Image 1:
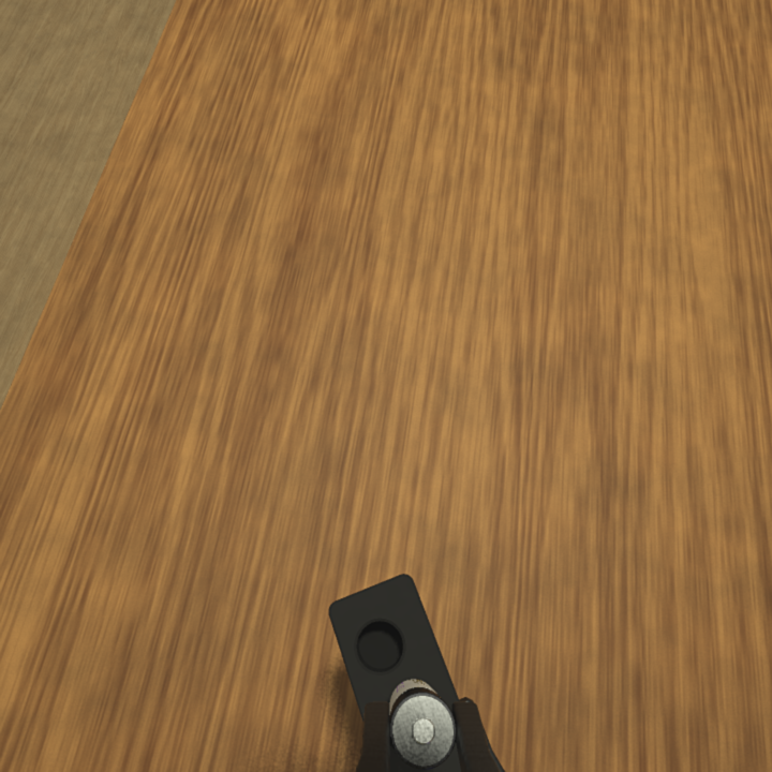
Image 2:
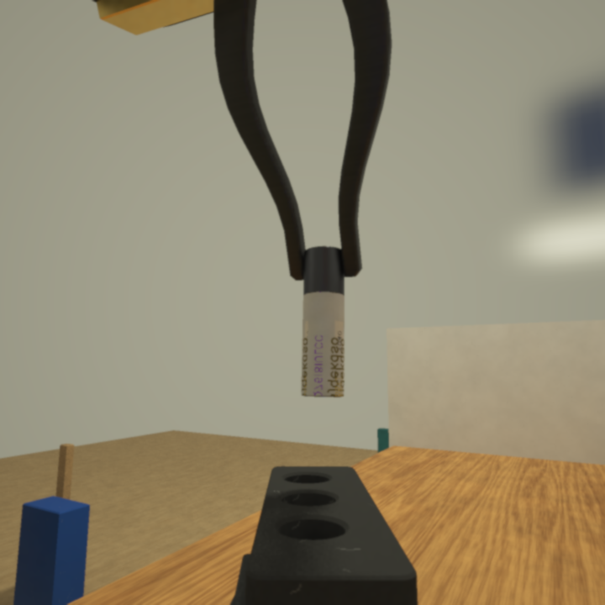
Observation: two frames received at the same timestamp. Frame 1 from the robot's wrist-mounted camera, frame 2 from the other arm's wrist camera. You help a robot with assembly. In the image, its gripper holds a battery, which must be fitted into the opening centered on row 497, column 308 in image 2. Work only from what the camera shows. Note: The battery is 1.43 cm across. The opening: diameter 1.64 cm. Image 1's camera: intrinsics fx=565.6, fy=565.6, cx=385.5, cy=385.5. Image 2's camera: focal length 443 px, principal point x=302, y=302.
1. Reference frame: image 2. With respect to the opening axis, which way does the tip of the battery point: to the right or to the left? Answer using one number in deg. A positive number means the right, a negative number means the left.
-1

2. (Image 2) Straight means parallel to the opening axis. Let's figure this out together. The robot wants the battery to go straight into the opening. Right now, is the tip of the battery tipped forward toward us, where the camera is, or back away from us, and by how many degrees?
Forward toward us, 2 degrees.

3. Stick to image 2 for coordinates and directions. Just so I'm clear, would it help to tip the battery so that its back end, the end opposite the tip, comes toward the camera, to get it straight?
Yes

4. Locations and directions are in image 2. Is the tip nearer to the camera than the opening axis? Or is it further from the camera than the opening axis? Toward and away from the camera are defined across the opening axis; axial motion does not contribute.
further

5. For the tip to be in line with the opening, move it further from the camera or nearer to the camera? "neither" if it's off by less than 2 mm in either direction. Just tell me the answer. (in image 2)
nearer
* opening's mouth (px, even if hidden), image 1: x=407, y=725
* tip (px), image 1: x=414, y=706
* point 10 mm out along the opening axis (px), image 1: x=407, y=730
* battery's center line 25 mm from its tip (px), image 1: x=417, y=716
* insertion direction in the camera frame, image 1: [0.01, 0.38, 0.92]
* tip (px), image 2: x=322, y=396
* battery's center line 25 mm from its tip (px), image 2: x=323, y=321
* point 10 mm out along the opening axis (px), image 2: x=309, y=462
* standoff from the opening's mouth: 29.4 mm
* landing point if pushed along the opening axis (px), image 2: x=322, y=490
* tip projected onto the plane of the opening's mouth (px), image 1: x=410, y=694
